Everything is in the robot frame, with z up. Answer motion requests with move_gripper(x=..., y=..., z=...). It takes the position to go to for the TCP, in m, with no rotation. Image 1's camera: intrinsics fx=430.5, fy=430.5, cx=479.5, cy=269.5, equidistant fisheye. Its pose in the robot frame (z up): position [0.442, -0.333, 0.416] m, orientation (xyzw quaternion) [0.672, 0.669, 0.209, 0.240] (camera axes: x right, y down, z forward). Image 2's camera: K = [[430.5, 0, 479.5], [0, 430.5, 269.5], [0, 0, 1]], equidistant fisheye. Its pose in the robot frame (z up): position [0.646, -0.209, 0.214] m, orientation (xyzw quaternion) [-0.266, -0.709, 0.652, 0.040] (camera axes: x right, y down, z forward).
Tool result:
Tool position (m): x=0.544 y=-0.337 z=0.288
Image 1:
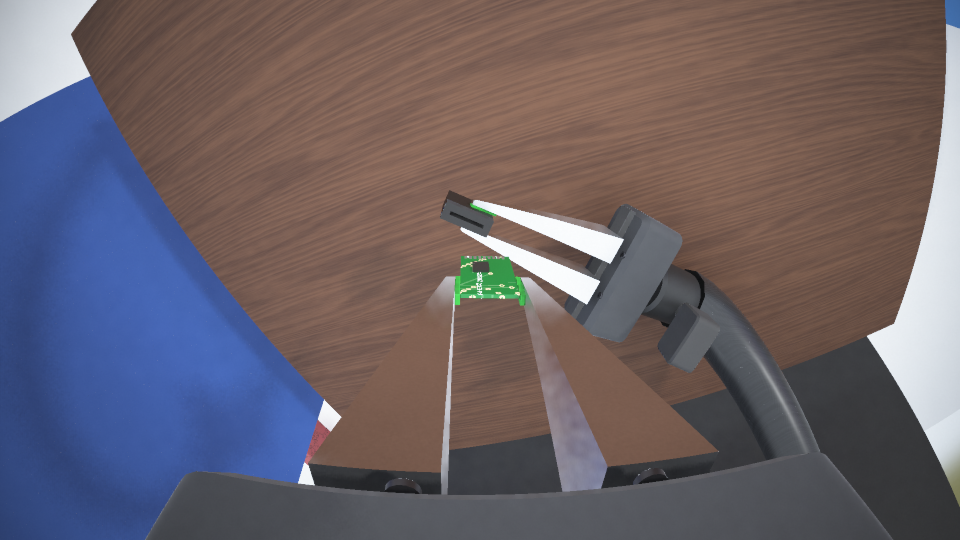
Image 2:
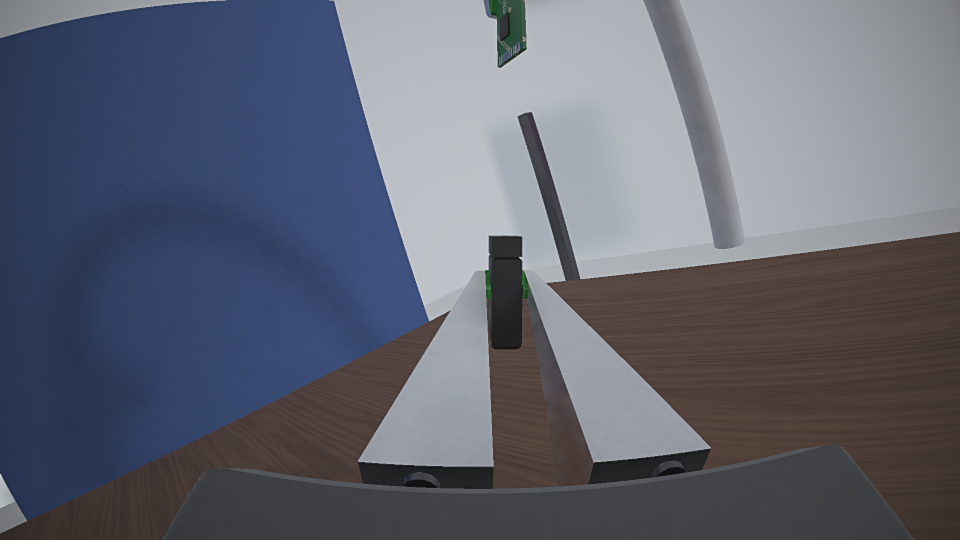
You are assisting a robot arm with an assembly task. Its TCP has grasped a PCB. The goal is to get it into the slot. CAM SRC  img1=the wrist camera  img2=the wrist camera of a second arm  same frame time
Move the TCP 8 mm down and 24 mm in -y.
move_gripper(x=0.544, y=-0.361, z=0.280)
